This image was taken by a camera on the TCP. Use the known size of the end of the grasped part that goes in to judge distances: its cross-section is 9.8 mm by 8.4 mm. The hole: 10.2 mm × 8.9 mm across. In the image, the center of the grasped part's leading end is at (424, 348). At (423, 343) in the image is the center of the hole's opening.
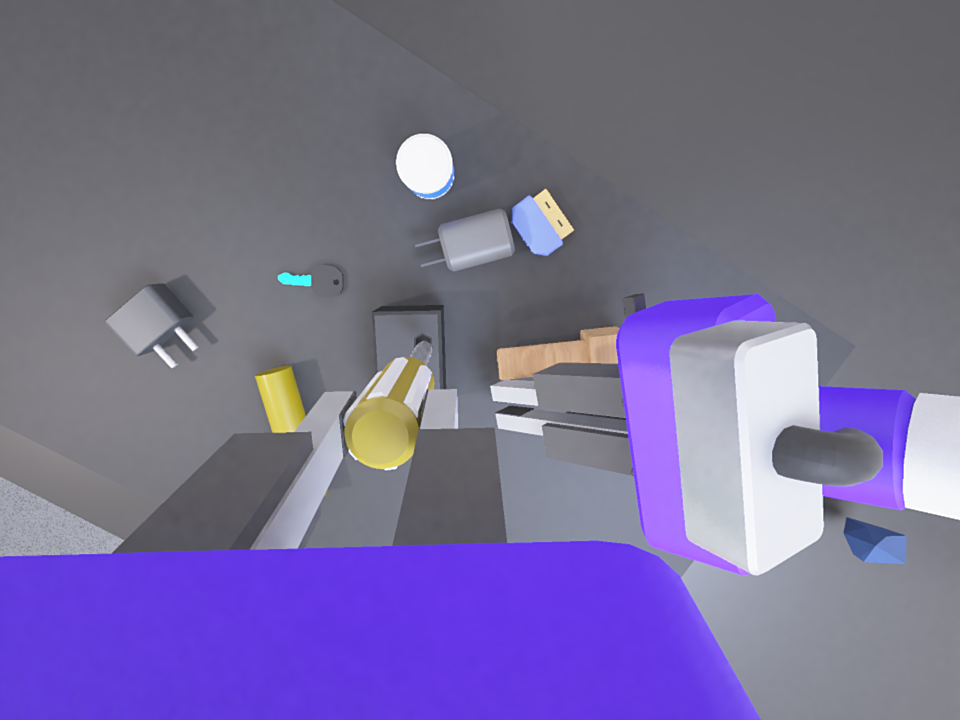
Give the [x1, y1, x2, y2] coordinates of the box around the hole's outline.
[415, 335, 430, 350]

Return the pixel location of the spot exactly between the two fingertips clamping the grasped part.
(392, 409)

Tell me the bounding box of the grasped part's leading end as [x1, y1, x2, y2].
[418, 341, 430, 355]

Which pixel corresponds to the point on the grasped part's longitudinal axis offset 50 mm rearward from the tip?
(414, 367)

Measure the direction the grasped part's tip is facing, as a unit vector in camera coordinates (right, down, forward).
[-0.02, -0.20, 0.98]

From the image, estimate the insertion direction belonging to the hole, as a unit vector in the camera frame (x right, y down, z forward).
[-0.02, -0.20, 0.98]

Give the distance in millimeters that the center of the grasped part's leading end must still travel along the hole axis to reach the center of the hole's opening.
Can't tell exactly from nearly end-on: about 2 to 34 mm. A side view would help.

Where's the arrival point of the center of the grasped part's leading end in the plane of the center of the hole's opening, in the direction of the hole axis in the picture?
(426, 343)

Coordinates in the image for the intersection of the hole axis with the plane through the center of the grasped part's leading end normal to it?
(420, 347)
